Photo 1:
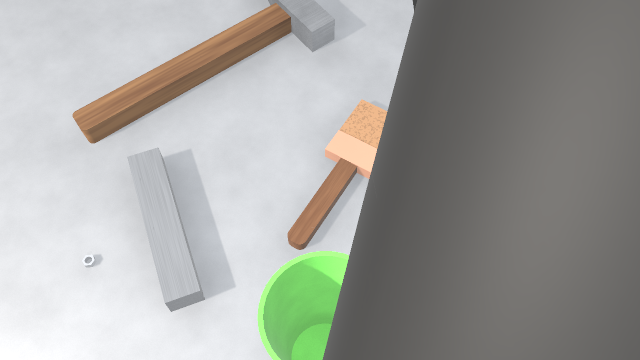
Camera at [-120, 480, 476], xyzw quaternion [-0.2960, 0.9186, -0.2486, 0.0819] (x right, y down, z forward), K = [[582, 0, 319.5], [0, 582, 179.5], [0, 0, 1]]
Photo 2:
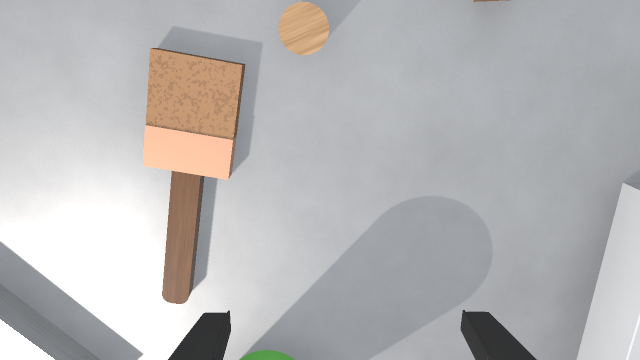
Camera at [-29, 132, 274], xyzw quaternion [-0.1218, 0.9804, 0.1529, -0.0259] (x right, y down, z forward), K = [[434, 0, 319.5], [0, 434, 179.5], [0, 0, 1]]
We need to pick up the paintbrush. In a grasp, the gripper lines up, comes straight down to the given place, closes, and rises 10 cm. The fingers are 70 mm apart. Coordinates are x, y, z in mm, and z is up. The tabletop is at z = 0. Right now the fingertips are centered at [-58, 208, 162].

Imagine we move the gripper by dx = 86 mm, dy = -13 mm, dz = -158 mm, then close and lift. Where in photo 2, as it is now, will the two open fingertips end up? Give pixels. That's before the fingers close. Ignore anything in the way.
[143, 119] and [256, 119]

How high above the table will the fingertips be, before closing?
4 mm

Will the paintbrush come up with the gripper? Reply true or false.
true

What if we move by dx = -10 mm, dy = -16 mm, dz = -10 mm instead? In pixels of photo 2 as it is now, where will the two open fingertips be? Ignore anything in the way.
[276, 265] and [497, 265]

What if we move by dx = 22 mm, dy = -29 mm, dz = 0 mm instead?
[172, 219] and [423, 219]

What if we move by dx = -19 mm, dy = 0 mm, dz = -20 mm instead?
[293, 295] and [492, 295]

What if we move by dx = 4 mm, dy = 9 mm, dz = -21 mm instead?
[225, 303] and [423, 302]

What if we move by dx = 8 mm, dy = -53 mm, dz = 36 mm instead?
[207, 193] and [579, 194]
